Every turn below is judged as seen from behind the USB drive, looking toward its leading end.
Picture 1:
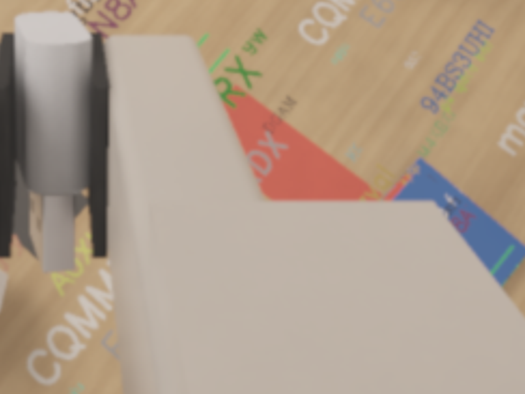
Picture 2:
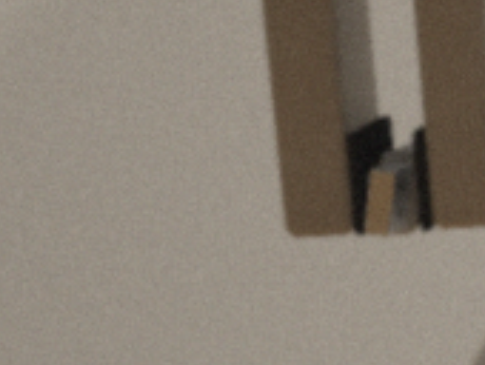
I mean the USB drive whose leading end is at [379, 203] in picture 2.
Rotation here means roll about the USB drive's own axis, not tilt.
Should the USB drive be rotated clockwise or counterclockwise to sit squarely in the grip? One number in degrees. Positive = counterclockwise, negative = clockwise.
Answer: -10
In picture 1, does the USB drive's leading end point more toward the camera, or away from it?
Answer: Away
